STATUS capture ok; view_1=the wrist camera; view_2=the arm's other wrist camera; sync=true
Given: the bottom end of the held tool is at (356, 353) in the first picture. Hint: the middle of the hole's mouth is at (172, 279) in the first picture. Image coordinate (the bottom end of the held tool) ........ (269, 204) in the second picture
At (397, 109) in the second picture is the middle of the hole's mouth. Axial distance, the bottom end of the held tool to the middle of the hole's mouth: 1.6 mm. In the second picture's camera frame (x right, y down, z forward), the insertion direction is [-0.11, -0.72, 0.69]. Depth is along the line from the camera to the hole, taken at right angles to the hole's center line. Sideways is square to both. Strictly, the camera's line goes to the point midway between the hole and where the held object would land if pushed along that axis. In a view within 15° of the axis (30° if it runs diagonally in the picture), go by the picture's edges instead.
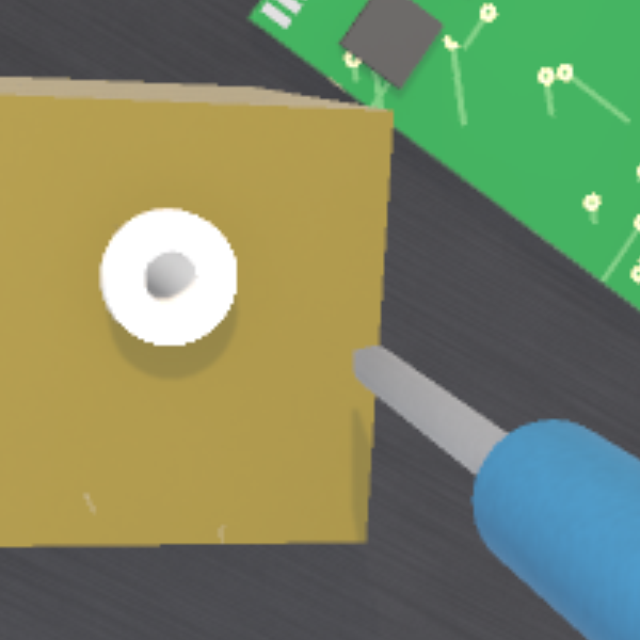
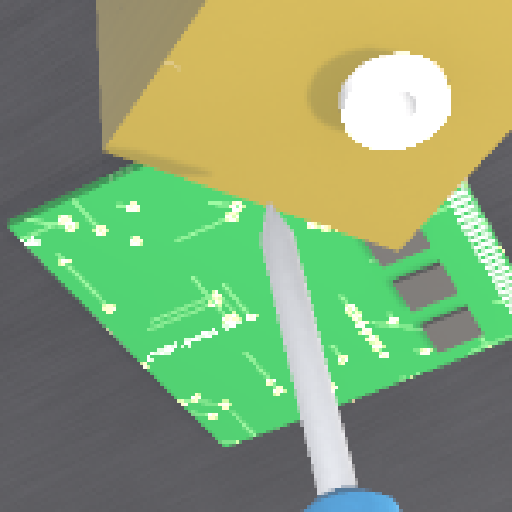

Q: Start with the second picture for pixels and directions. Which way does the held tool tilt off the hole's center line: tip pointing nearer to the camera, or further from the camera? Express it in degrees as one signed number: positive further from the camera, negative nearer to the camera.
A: 4
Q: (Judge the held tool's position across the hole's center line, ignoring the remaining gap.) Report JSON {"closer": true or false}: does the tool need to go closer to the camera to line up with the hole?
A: {"closer": true}
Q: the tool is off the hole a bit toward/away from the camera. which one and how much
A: away, 8.0 mm
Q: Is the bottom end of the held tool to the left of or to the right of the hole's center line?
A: Left
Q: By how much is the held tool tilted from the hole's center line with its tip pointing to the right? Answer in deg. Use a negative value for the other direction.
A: -3
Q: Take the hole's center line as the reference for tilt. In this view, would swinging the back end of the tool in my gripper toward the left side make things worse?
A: No
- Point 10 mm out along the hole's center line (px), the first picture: (203, 299)
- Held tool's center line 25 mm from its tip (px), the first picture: (455, 427)
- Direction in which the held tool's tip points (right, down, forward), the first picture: [-0.11, -0.08, 0.99]
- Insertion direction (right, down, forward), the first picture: [-0.19, -0.08, 0.98]
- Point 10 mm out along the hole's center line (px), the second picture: (416, 177)
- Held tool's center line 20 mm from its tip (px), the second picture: (302, 341)
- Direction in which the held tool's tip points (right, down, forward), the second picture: [-0.14, -0.66, 0.73]
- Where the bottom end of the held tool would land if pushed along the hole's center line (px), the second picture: (267, 194)
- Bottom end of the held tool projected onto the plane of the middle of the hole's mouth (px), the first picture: (349, 349)
